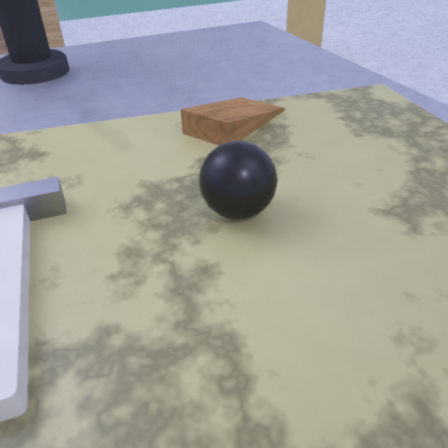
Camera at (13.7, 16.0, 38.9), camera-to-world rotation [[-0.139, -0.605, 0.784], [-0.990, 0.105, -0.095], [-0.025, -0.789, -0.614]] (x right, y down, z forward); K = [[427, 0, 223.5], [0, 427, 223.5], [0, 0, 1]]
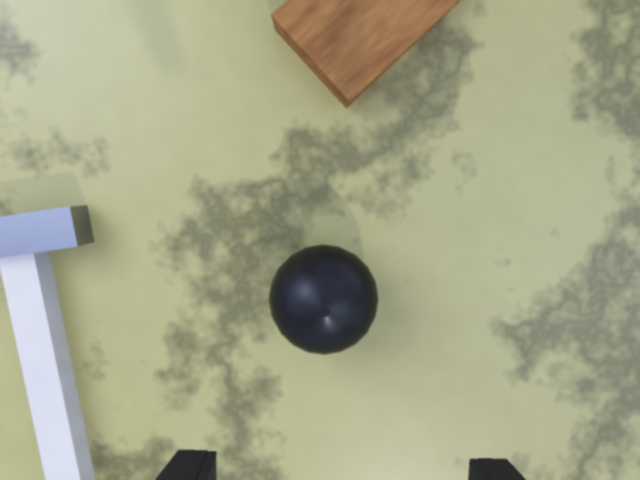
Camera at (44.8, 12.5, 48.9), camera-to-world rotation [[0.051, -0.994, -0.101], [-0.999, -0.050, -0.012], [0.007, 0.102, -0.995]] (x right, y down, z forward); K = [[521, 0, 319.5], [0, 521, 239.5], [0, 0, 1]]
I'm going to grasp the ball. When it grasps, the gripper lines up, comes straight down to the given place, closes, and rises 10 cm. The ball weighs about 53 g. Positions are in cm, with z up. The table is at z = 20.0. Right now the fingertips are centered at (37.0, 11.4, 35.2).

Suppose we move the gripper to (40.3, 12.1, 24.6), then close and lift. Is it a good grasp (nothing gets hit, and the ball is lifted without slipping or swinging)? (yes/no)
no

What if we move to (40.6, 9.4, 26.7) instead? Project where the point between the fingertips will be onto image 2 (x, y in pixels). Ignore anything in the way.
(383, 288)

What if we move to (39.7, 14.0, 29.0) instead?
(270, 316)
